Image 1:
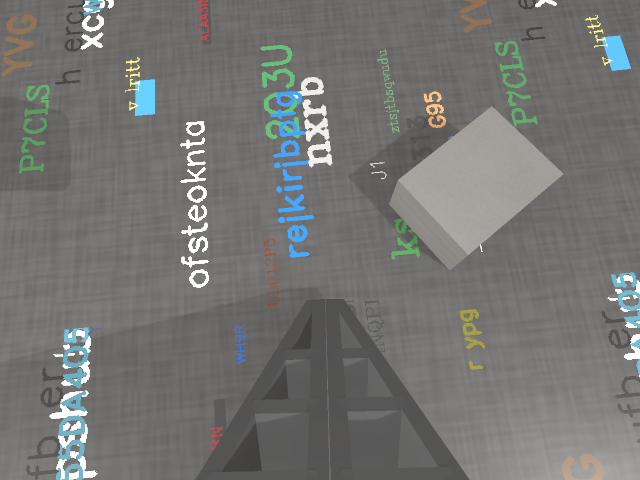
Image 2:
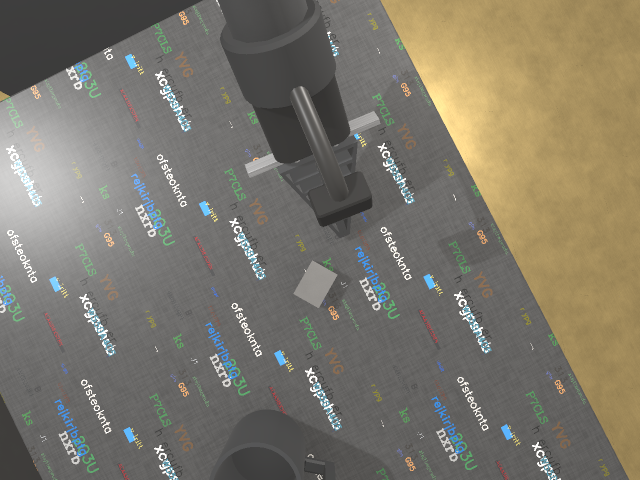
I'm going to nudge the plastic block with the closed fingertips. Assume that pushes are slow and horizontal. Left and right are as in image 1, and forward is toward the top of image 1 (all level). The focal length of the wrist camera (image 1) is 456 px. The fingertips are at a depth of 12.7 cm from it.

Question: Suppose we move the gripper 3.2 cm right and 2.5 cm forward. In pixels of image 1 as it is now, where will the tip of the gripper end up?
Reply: (434, 226)

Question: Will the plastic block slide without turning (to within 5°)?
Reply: Yes.

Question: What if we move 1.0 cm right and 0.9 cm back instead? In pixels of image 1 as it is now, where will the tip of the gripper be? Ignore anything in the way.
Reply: (363, 343)

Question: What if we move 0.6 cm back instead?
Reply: (325, 334)
